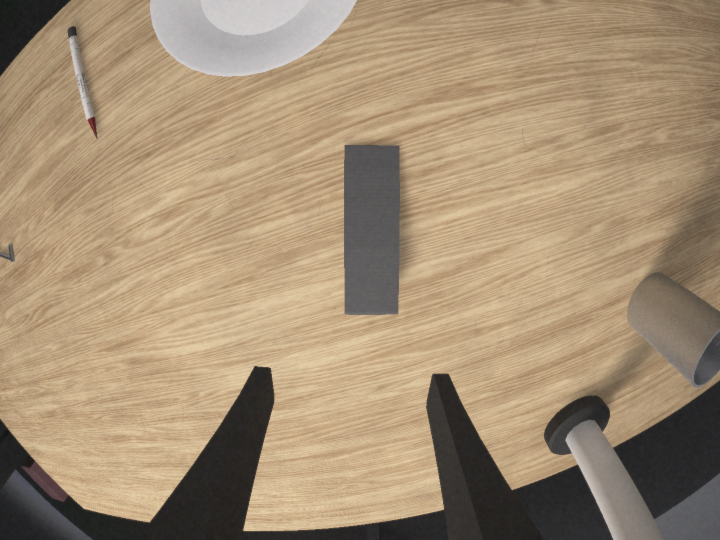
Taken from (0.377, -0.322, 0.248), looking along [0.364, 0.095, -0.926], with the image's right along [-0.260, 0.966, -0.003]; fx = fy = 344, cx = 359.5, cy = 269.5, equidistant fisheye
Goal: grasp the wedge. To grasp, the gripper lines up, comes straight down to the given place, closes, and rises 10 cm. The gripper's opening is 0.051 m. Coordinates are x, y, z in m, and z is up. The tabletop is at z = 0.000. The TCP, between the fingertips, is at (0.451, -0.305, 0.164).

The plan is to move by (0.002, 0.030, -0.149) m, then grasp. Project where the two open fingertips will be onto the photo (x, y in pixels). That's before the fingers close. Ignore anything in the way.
(360, 255) and (429, 258)

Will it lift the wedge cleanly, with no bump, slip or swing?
No.

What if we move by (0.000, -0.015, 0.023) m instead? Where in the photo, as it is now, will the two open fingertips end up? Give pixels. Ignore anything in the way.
(206, 419) and (390, 435)

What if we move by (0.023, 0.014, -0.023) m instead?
(310, 393) and (430, 396)

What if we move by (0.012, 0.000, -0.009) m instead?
(274, 390) and (413, 396)

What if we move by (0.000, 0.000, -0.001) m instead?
(273, 380) and (428, 385)
